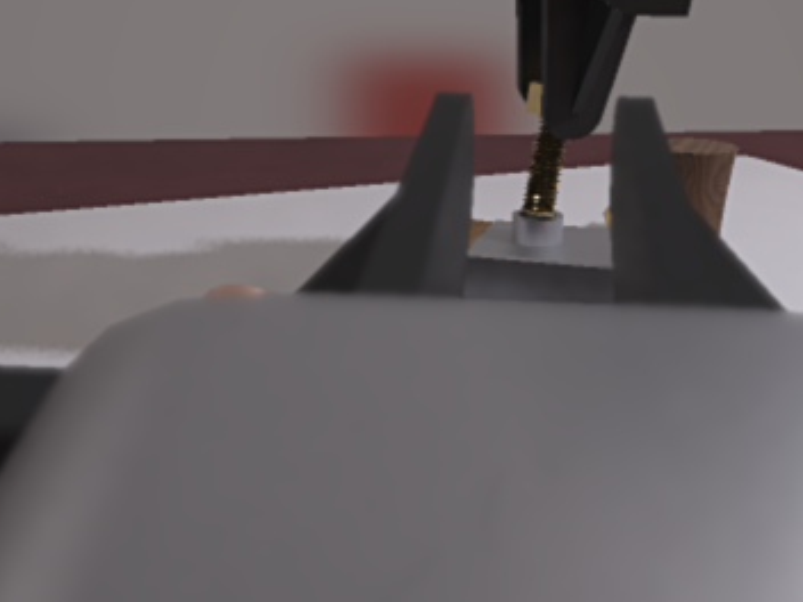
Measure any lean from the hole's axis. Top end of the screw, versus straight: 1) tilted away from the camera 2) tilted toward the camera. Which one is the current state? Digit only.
1
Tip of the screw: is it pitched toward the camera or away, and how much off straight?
Toward, 8°
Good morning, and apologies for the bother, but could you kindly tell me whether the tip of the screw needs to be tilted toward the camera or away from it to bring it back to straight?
Away
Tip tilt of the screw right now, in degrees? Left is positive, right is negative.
+9°
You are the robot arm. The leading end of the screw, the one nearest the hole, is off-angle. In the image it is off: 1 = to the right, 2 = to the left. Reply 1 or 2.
2
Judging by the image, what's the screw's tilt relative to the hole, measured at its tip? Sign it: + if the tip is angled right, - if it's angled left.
-9°
